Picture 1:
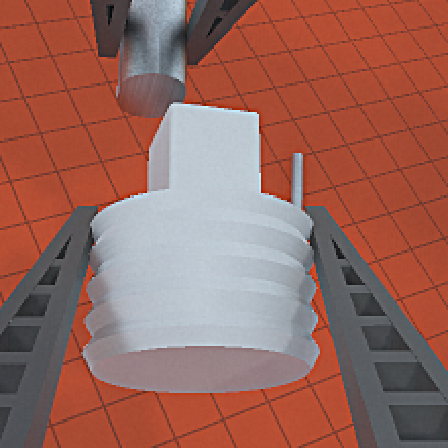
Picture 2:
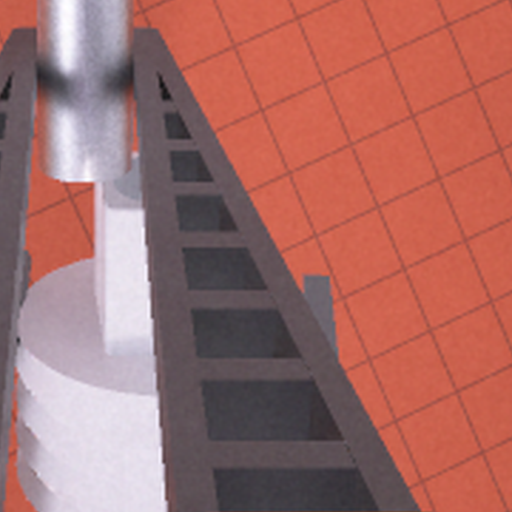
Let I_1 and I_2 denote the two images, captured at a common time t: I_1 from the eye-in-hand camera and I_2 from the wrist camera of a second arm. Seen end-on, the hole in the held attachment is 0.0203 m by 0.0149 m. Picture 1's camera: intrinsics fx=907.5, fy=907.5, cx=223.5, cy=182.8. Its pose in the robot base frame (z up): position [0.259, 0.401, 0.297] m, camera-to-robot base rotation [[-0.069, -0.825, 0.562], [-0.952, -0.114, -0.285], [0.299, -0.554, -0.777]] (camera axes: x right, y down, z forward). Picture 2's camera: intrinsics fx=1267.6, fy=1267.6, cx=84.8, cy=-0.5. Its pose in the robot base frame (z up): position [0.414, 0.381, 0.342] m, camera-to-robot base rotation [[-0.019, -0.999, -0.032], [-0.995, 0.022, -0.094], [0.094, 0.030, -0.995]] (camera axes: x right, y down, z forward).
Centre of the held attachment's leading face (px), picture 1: [201, 132]
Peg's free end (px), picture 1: [151, 96]
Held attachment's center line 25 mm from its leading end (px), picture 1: [201, 240]
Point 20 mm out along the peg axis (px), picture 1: [149, 183]
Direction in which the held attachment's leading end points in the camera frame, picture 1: [-0.01, -0.92, 0.40]
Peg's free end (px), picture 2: [85, 158]
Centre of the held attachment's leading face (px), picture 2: [160, 178]
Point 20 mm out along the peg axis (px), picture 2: [85, 282]
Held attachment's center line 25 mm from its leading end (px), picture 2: [158, 326]
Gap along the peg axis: 4.9 mm
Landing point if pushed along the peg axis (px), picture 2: [161, 148]
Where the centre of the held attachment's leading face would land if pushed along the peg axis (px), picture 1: [201, 112]
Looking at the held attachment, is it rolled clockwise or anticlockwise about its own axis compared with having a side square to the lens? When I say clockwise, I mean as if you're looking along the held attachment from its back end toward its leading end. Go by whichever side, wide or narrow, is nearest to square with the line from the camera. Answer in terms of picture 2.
Clockwise
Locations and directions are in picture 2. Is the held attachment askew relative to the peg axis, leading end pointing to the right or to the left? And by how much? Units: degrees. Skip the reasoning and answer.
0°
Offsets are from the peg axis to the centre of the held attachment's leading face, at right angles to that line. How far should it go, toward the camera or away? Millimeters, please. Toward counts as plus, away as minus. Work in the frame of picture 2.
+5.1 mm
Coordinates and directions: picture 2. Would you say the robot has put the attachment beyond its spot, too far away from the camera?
Yes
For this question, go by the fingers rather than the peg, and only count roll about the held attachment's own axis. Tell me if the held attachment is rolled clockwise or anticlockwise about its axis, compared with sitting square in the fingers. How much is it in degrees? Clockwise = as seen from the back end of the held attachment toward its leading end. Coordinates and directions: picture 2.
15° clockwise
